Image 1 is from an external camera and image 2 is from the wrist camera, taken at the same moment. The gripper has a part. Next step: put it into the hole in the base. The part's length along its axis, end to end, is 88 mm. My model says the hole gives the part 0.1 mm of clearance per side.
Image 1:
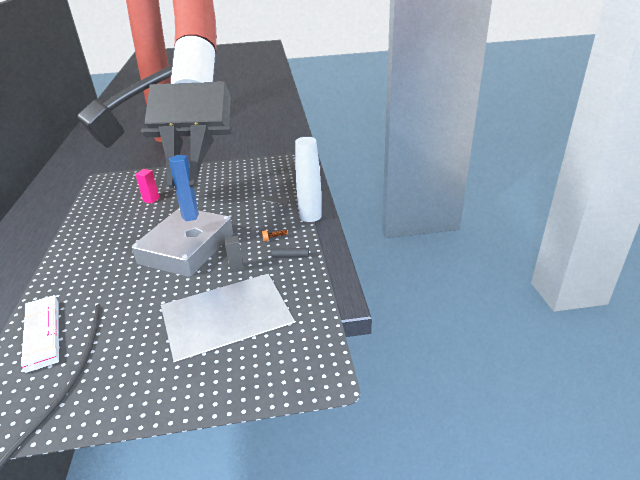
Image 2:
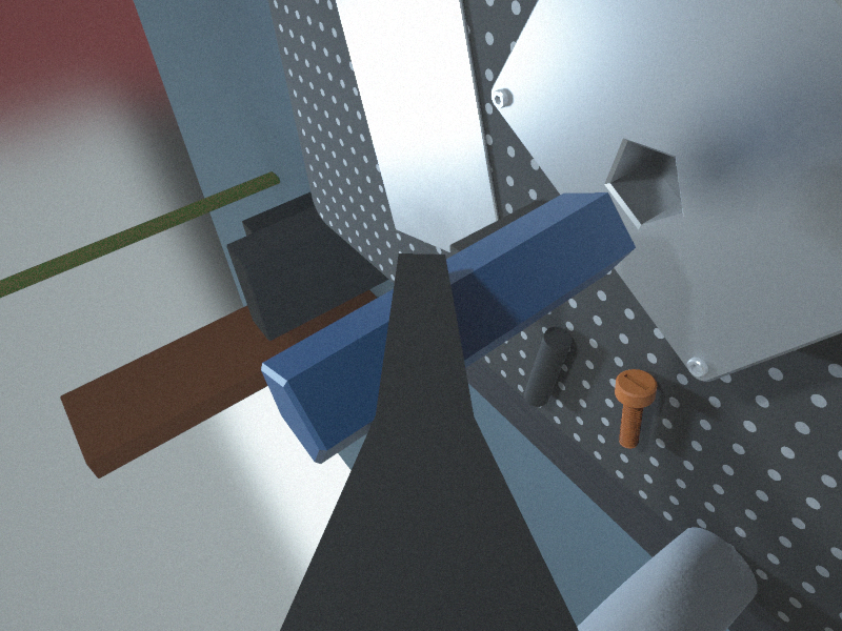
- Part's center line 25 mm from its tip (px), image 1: [187, 201]
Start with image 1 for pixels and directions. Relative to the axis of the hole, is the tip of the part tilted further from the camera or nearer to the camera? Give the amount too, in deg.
1.3° nearer
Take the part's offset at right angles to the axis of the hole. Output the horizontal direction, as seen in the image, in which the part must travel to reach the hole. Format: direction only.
left
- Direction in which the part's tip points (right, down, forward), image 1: [0.04, 0.84, 0.54]
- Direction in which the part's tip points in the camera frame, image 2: [0.79, -0.47, 0.40]
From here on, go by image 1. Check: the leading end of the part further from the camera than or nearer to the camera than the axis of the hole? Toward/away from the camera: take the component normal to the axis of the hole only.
Further
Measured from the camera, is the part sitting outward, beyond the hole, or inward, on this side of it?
Outward
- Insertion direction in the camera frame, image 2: [0.80, -0.45, 0.39]
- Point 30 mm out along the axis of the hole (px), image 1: [188, 214]
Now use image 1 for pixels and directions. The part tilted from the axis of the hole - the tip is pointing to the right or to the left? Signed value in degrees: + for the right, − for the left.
-0.9
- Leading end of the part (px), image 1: [190, 217]
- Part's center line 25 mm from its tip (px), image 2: [525, 273]
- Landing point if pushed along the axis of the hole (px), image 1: [193, 231]
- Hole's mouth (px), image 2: [643, 185]
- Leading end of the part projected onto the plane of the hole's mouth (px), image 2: [655, 195]
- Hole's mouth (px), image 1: [192, 232]
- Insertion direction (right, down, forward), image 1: [0.04, 0.83, 0.56]
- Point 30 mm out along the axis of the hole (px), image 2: [563, 230]
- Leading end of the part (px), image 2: [597, 229]
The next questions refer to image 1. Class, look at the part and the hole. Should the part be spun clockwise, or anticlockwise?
clockwise
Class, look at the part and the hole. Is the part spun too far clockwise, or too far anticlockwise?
anticlockwise
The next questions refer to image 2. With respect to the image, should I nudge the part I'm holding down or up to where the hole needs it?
up
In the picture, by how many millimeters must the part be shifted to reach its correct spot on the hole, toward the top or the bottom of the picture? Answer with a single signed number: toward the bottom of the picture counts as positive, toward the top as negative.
-3.8 mm
